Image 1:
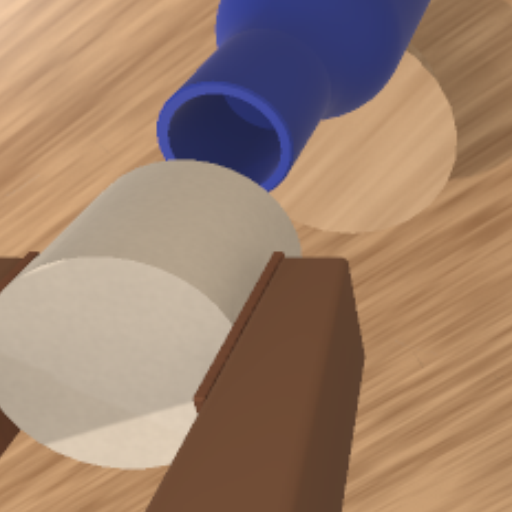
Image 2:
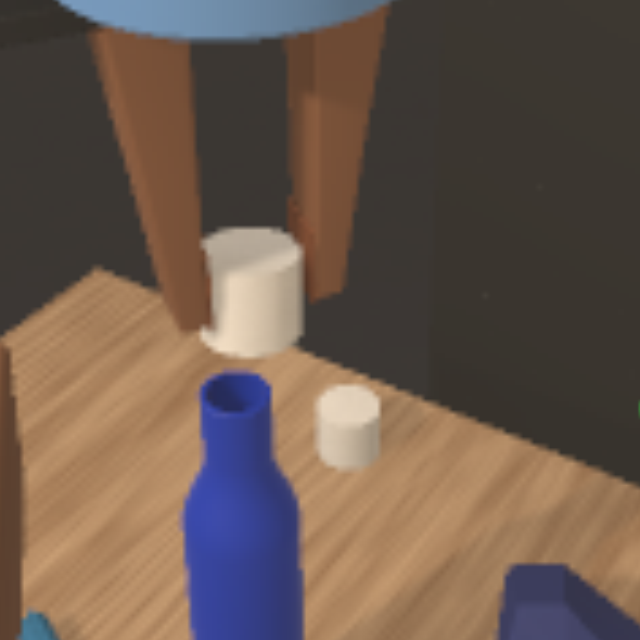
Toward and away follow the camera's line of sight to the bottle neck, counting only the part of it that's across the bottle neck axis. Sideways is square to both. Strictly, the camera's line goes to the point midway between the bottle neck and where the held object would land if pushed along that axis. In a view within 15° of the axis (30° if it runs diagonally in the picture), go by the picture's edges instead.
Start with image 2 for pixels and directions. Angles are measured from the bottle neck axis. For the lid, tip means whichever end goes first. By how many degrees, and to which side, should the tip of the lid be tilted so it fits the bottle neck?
2° to the right
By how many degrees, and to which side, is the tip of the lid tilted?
2° to the left
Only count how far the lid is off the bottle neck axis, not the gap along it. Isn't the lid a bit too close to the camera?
Yes
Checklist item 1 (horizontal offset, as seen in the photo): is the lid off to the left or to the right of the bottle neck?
Right
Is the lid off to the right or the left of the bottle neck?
It's off to the right.
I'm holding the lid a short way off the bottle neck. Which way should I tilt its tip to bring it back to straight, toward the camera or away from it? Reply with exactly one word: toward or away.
away
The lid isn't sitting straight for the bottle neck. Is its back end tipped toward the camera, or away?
Away
